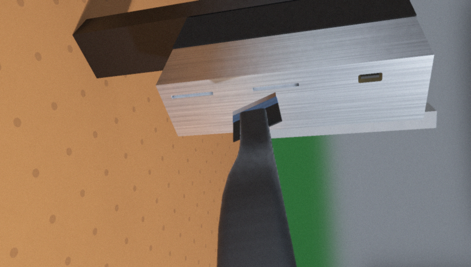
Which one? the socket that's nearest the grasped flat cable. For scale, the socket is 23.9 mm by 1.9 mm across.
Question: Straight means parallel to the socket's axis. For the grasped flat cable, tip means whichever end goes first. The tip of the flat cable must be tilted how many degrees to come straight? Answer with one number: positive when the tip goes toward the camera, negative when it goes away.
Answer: +11°
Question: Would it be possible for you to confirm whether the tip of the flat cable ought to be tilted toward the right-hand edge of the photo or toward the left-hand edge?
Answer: It ought to be tilted toward the right-hand edge.
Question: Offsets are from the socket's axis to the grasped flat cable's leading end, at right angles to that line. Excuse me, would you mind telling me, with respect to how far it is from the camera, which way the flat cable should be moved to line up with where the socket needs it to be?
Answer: Farther from the camera
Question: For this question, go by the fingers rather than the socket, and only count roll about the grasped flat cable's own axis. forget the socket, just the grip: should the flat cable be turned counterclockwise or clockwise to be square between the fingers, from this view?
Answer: clockwise
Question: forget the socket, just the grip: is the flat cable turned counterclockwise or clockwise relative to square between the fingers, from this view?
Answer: counterclockwise
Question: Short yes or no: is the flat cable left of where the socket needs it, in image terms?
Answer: Yes
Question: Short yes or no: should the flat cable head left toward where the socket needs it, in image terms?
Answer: No
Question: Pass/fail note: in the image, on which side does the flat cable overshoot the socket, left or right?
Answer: Left
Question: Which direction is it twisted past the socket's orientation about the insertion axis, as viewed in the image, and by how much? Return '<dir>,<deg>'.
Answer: counterclockwise,15
